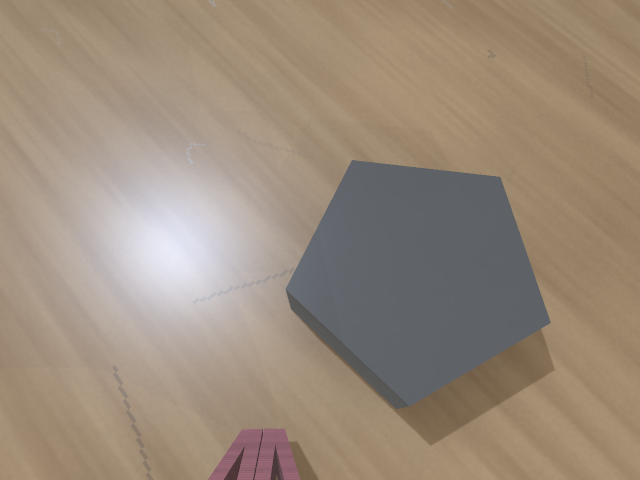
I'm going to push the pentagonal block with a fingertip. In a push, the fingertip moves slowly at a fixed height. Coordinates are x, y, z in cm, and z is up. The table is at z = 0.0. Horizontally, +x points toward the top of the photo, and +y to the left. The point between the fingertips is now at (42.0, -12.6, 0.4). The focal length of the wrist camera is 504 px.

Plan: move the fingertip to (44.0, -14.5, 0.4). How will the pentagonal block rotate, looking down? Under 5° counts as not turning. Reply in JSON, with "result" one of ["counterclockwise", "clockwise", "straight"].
{"result": "straight"}
